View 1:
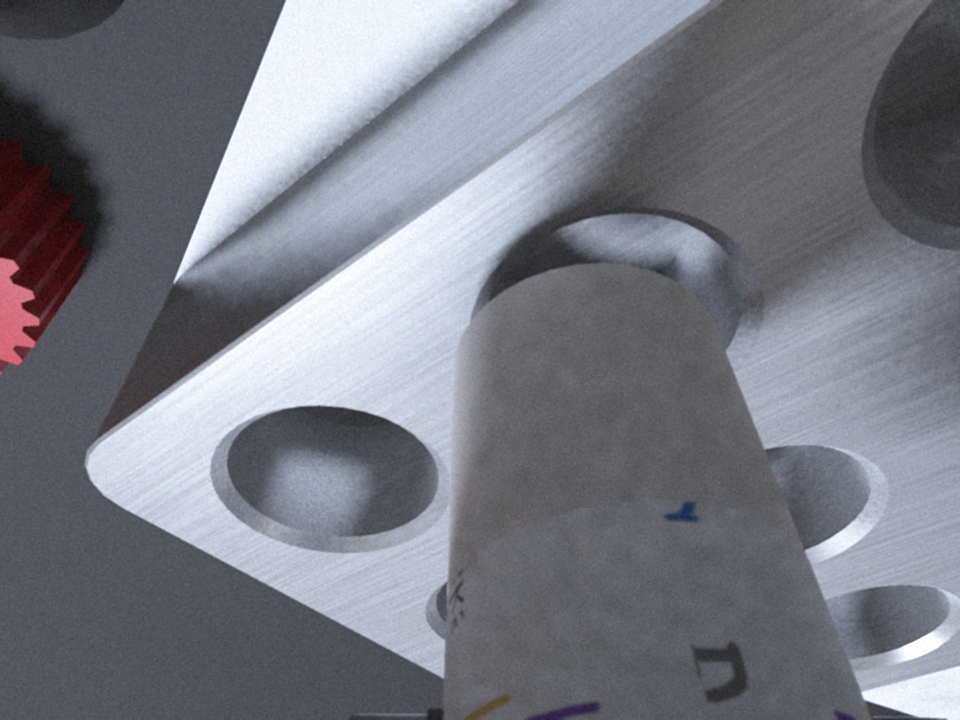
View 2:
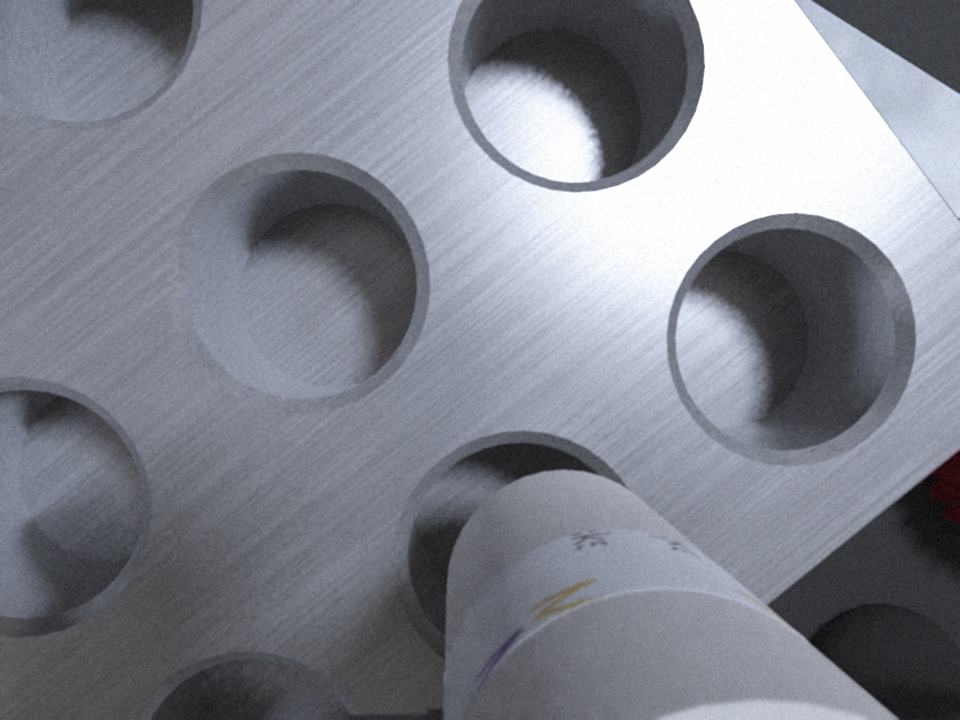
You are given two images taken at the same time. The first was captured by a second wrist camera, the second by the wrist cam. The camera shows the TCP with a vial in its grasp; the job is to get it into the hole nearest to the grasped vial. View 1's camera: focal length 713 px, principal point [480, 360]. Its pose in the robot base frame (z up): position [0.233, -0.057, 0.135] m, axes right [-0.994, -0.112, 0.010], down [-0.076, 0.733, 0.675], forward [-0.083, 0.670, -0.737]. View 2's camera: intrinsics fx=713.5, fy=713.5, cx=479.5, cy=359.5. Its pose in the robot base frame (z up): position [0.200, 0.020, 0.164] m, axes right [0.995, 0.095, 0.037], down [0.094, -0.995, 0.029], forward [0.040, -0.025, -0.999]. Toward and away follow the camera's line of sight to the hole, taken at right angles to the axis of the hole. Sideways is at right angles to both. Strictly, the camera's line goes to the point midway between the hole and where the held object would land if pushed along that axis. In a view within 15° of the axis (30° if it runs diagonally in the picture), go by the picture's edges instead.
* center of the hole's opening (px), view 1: [614, 335]
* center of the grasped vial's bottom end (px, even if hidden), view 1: [583, 365]
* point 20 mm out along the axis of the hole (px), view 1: [646, 476]
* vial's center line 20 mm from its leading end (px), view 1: [611, 527]
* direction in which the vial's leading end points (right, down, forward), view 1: [-0.01, -0.68, 0.74]
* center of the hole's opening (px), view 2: [521, 557]
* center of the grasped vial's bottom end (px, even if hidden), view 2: [561, 582]
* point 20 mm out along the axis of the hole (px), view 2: [540, 618]
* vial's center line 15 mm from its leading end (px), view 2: [584, 634]
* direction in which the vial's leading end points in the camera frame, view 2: [-0.04, -0.03, 1.00]
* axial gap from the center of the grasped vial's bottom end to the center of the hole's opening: 6 mm
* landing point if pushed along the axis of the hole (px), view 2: [554, 565]
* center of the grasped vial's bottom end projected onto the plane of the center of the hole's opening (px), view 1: [577, 327]
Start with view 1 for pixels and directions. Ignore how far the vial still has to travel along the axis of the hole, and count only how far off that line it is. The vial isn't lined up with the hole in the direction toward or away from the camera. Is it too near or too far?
Too near
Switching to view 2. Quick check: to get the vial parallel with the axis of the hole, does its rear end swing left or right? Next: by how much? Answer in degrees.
0.0 degrees
